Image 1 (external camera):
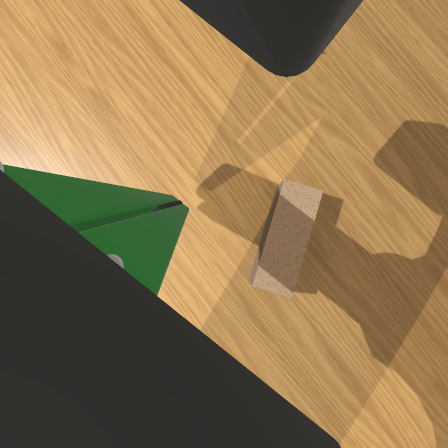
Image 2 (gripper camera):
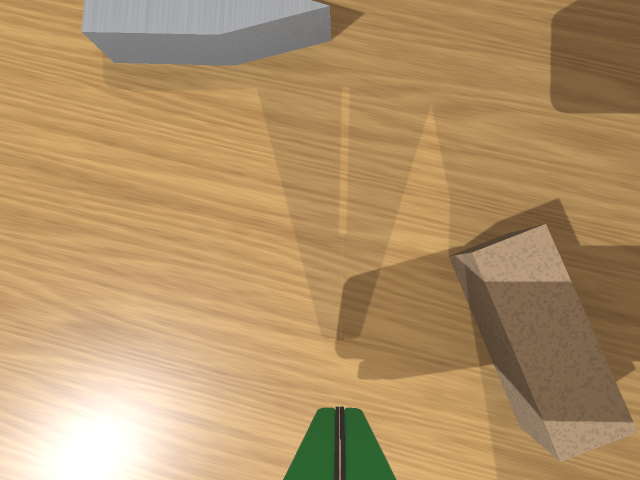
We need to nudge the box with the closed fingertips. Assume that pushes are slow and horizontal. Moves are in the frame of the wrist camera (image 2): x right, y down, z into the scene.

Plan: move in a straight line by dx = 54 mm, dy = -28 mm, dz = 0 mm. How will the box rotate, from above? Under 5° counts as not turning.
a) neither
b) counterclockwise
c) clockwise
c

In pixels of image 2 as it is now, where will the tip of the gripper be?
(524, 316)

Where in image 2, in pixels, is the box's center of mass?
(531, 333)

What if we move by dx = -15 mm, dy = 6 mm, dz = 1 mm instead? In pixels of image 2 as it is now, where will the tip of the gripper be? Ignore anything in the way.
(289, 434)
